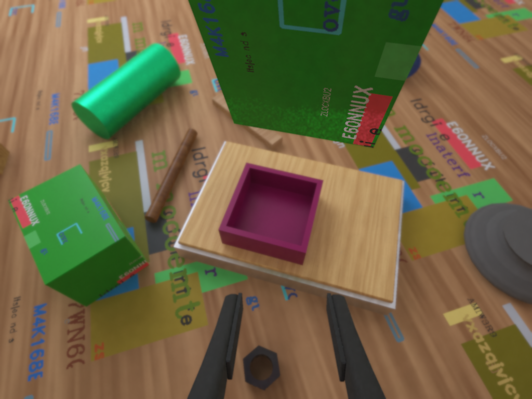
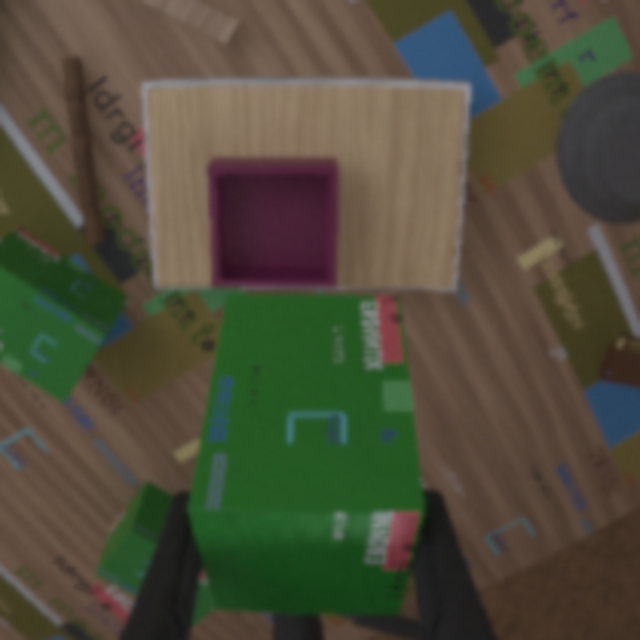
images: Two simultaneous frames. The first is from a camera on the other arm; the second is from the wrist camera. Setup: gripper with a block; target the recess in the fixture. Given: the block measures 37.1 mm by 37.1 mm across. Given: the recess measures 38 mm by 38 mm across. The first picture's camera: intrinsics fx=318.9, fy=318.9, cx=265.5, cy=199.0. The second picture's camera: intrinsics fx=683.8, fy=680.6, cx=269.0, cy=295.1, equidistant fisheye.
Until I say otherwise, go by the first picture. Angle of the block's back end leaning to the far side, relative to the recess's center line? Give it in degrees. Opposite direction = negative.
-15.4
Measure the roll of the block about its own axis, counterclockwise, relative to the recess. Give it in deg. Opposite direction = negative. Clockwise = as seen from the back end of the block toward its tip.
1.2
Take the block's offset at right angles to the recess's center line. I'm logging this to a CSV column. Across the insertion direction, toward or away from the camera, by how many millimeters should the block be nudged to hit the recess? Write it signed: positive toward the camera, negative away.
-8.8
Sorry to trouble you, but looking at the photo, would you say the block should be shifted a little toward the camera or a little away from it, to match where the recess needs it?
away
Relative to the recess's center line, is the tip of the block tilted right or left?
right
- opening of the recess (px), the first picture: [273, 203]
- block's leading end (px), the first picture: [315, 77]
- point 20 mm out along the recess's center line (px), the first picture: [274, 180]
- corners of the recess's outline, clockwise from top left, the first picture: [249, 167], [317, 183], [301, 245], [226, 226]
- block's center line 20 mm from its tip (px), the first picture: [319, 17]
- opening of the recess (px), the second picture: [273, 228]
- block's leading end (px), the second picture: [313, 356]
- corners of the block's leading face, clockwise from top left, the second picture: [226, 293], [399, 294], [387, 411], [239, 409]
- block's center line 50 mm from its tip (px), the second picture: [307, 542]
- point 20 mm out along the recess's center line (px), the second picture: [270, 246]
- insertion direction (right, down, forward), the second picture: [0.04, -0.37, 0.93]
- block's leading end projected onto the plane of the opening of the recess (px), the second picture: [309, 247]
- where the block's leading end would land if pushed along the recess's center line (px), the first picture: [293, 220]
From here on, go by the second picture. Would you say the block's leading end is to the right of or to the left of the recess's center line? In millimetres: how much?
right, 12.6 mm
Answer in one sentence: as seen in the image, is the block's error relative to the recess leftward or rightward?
Its error is rightward.
